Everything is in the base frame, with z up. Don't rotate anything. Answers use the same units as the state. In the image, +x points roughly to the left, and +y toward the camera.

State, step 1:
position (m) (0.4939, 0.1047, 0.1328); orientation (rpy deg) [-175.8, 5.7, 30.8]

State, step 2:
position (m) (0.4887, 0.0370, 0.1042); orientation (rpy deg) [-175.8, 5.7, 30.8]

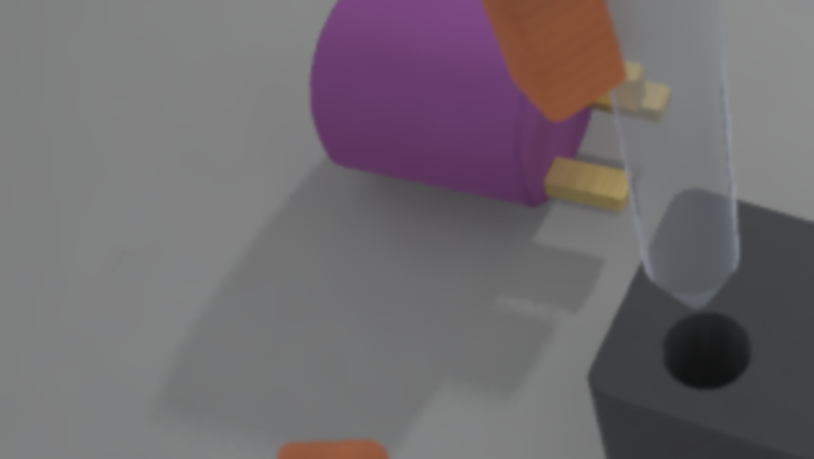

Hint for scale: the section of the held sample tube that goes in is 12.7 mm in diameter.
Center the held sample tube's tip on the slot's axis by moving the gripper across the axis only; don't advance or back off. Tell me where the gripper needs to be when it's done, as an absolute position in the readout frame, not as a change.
(0.4878, 0.0382, 0.1042)

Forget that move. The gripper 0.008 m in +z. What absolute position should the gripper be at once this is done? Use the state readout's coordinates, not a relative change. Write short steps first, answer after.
Now at (0.4887, 0.0370, 0.1042)
Move by (0.0000, 0.0000, 0.0080)
x: 0.4887 + 0.0000 = 0.4887
y: 0.0370 + 0.0000 = 0.0370
z: 0.1042 + 0.0080 = 0.1122
Final answer: (0.4887, 0.0370, 0.1122)

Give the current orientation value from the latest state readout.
[-175.8, 5.7, 30.8]
